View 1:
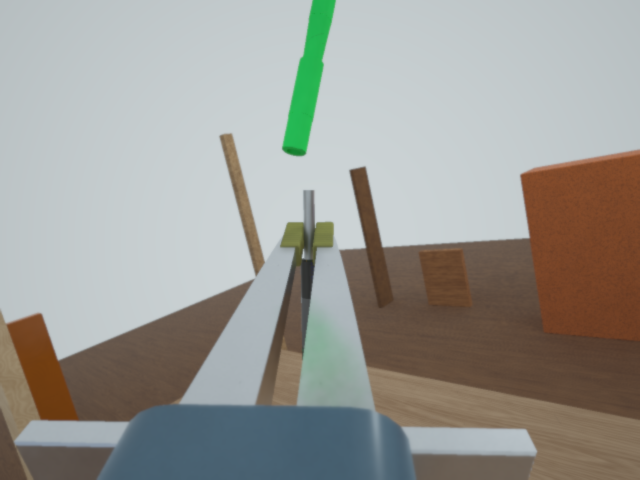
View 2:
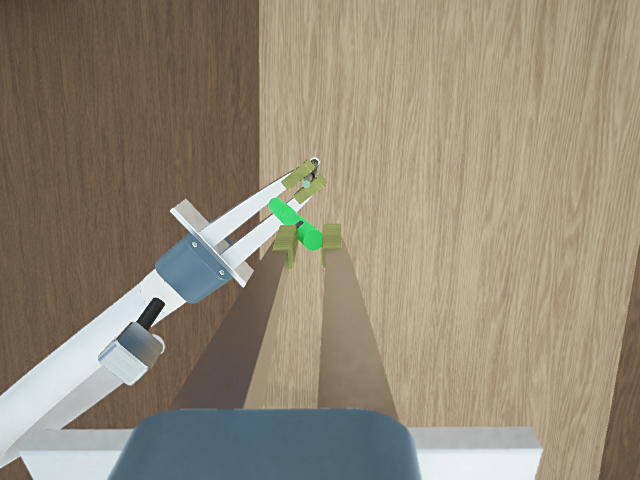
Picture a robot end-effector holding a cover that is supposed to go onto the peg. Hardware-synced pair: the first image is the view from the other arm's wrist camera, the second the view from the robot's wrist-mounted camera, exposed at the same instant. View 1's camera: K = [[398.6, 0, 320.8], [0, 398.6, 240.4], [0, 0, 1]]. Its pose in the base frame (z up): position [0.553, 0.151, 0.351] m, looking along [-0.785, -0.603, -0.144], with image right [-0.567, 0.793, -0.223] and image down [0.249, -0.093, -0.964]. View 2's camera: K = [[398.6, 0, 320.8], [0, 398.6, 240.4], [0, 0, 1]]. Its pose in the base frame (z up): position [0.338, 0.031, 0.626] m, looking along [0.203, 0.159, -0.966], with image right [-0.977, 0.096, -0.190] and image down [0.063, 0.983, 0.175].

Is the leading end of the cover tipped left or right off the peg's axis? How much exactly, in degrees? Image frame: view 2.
Left, 19.4 deg
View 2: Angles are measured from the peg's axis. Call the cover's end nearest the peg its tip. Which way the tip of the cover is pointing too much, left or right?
It points too much to the left.
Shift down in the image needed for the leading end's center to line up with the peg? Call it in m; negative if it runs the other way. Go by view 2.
-0.0113
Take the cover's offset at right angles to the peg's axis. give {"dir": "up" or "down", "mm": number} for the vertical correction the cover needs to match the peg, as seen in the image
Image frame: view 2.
{"dir": "up", "mm": 11.3}
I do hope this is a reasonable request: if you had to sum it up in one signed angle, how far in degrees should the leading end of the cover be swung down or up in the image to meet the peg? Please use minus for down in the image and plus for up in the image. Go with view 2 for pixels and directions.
+2.7°
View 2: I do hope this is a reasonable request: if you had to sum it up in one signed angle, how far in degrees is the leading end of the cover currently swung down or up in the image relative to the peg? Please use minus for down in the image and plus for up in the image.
-2.7°
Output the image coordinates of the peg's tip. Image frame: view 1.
(308, 190)
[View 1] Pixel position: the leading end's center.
(293, 151)
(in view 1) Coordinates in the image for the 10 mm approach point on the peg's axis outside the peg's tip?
(308, 168)
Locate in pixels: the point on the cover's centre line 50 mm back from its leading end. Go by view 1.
(316, 41)
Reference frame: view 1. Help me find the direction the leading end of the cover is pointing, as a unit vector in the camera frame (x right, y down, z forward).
[-0.18, 0.97, -0.15]
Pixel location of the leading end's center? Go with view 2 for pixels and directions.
(275, 204)
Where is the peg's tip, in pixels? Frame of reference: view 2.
(306, 184)
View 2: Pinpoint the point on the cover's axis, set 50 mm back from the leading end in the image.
(292, 220)
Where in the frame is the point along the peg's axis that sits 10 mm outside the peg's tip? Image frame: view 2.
(305, 187)
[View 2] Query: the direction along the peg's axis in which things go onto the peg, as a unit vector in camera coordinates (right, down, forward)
[0.04, -0.32, 0.95]
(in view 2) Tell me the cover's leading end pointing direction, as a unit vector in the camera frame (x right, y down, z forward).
[-0.30, -0.26, 0.92]
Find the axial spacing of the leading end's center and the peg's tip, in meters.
0.0157 m
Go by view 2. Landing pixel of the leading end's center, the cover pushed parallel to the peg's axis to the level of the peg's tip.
(278, 199)
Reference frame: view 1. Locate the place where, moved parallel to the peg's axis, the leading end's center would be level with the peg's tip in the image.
(294, 190)
